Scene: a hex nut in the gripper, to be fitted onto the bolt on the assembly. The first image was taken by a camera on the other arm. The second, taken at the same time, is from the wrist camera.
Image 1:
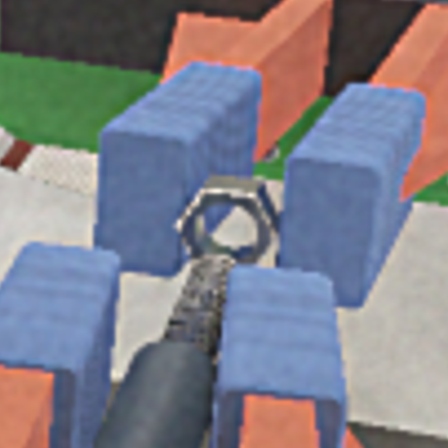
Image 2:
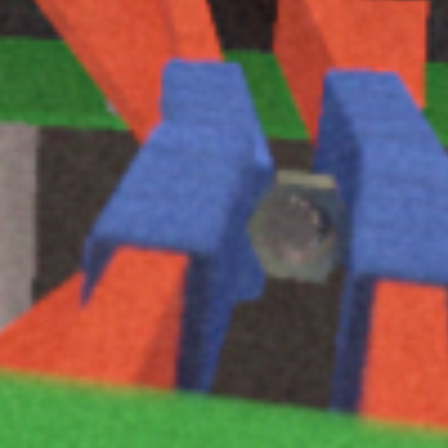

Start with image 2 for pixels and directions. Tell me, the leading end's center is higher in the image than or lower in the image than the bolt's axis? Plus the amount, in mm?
0.6 mm higher
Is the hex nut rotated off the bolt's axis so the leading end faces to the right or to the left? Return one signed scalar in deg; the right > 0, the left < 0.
-2.4
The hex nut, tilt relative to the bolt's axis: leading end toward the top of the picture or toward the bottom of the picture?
up
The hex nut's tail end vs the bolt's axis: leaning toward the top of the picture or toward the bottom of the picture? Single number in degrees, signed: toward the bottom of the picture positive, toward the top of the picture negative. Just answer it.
+18.7
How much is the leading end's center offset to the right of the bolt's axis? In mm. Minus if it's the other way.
+1.0
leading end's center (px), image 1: (226, 233)
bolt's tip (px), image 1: (219, 275)
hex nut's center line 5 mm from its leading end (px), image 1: (233, 218)
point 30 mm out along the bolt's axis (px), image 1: (286, 117)
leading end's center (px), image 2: (299, 218)
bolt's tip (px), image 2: (291, 226)
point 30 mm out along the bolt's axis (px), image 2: (281, 213)
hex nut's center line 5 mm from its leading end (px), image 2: (300, 232)
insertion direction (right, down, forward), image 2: [0.05, 0.05, 1.00]
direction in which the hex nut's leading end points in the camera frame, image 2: [0.01, -0.27, 0.96]
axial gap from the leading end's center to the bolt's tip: 6.0 mm
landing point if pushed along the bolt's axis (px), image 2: (300, 220)
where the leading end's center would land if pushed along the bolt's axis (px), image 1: (211, 268)
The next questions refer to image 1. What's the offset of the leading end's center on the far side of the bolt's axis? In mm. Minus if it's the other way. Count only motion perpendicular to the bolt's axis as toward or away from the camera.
-0.5
